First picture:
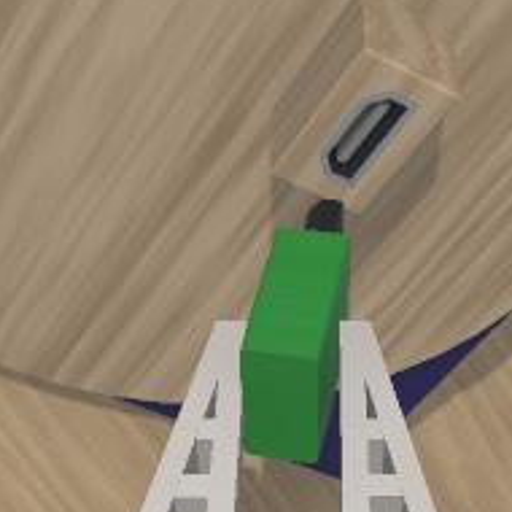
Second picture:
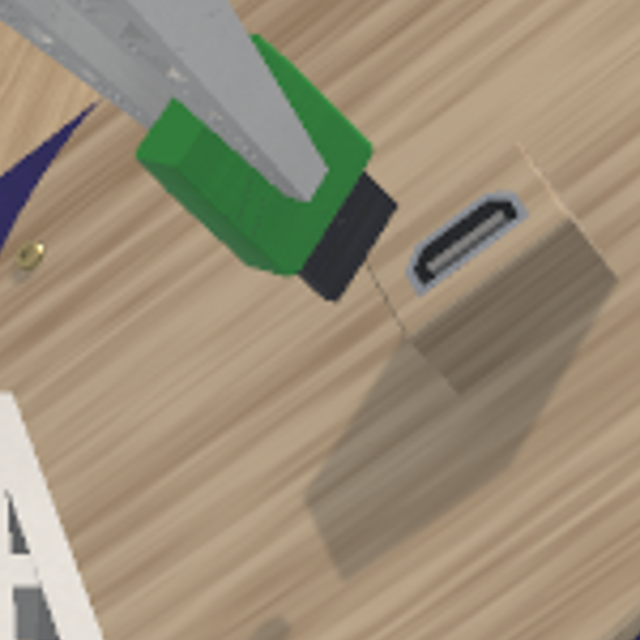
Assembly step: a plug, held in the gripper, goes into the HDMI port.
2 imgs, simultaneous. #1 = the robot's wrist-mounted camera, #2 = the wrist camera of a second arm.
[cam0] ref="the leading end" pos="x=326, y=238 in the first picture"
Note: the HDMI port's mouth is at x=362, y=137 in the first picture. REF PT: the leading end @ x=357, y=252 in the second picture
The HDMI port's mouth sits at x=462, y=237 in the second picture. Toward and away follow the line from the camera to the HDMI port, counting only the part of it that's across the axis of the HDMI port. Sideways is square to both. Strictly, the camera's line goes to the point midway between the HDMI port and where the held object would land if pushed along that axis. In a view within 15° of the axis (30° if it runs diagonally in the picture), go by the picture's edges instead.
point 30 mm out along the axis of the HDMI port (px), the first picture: x=368, y=297
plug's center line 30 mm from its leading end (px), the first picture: x=280, y=404
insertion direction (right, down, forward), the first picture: [-0.02, -0.68, 0.73]
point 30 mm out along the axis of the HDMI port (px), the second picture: x=343, y=102
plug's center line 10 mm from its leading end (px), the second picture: x=307, y=203
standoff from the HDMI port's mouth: 10 mm
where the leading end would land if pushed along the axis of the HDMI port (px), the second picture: x=395, y=292
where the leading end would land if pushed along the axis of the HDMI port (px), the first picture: x=326, y=190
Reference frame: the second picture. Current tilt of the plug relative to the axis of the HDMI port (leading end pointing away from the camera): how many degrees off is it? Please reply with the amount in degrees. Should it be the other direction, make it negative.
-10
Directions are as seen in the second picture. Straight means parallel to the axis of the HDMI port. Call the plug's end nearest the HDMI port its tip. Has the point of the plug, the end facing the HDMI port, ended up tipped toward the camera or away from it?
Toward the camera
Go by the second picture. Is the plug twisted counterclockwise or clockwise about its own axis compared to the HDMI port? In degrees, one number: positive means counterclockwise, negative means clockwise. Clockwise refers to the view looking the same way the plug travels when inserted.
31
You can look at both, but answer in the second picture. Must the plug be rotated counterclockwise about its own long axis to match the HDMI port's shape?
no
